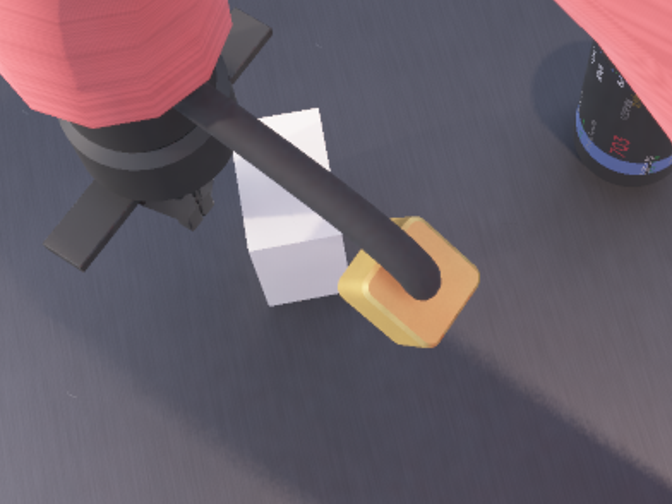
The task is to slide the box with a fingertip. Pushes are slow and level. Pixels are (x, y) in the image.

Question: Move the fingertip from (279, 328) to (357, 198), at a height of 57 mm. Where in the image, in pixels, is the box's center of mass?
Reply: (292, 210)

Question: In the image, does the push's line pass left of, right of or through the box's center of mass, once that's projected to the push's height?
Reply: Right of it

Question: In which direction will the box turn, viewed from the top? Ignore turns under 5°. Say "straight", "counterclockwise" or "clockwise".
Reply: counterclockwise
